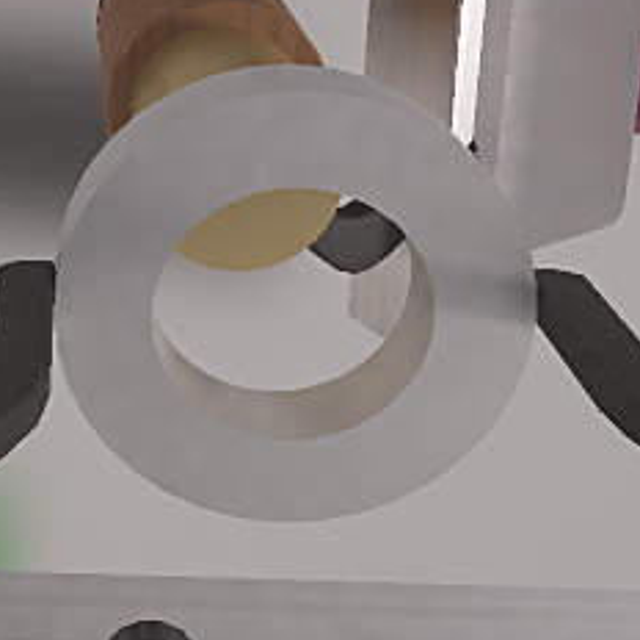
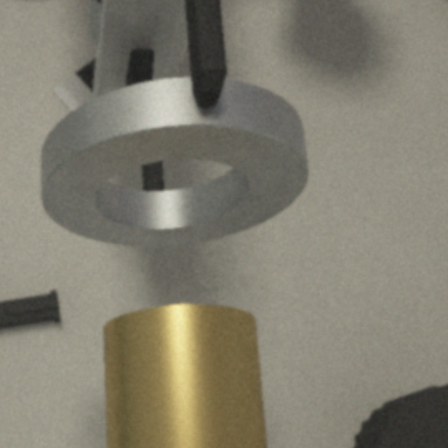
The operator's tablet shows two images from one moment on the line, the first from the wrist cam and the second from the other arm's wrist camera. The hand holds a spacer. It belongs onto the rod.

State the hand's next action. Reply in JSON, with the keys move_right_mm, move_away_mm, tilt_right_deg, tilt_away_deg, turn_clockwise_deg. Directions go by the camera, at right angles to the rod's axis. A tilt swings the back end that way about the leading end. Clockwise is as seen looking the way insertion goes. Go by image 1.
{"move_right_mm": -0.5, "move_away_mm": -0.3, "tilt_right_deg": 0, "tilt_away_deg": 0, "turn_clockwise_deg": 0}
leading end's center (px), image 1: [278, 275]
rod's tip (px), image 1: [240, 178]
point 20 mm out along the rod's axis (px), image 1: [267, 257]
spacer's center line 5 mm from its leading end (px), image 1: [286, 301]
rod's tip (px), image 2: [178, 326]
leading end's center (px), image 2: [170, 197]
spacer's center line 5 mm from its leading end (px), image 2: [168, 172]
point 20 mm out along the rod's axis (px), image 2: [171, 217]
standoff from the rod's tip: 23.5 mm
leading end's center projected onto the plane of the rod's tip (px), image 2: [178, 325]
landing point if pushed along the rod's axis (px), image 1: [244, 179]
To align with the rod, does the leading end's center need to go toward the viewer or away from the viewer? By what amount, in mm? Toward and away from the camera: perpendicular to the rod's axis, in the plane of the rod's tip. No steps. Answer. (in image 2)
away, 0.5 mm
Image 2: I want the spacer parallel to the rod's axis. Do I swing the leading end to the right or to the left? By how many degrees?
0°
